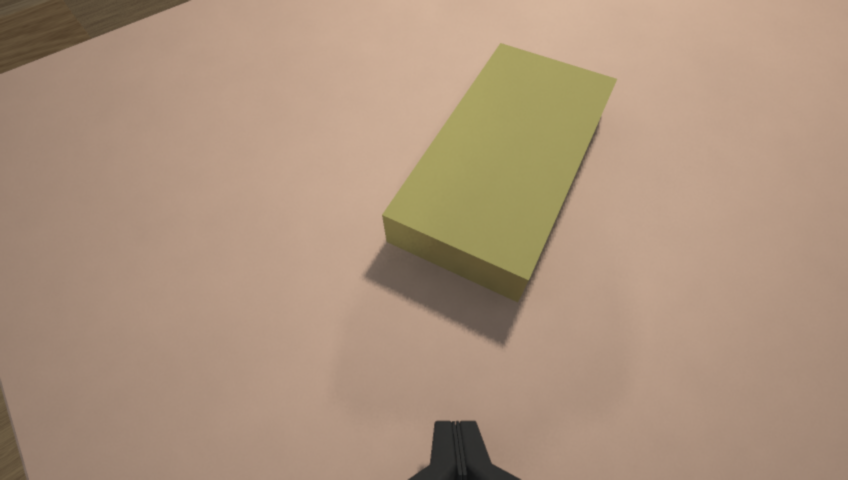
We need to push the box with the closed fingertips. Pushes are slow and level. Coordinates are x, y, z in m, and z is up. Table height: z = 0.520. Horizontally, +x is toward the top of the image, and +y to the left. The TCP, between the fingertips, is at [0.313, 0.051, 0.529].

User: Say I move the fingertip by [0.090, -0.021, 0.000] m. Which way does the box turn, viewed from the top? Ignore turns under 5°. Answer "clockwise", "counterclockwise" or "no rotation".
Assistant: no rotation

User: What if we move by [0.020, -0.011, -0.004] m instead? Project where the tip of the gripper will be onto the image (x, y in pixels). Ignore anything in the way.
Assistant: [481, 387]

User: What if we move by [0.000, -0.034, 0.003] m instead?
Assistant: [551, 442]

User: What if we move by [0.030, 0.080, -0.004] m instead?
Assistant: [253, 362]
